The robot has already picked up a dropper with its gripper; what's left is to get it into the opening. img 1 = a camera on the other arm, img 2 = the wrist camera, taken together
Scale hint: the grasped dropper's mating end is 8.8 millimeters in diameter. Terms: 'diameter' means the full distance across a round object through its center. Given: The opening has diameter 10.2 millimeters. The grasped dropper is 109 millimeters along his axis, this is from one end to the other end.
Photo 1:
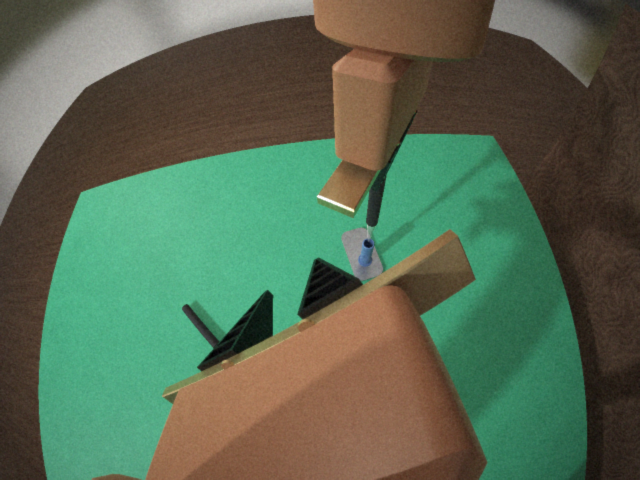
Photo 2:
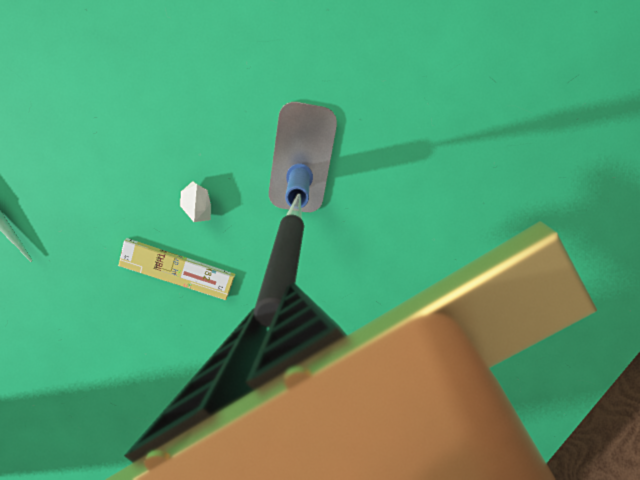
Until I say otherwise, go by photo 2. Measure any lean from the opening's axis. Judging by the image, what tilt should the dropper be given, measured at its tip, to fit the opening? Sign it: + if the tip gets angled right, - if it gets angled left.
-2°
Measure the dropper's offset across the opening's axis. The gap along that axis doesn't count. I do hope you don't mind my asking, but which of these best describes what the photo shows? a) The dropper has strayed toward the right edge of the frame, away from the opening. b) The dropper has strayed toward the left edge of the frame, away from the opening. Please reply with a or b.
a
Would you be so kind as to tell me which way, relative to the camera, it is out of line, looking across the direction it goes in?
Toward the camera
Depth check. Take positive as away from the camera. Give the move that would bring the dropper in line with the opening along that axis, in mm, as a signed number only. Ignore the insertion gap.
+2
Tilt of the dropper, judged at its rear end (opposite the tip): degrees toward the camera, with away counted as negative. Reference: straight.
-2°
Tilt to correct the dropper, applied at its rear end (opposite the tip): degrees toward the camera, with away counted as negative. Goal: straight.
2°
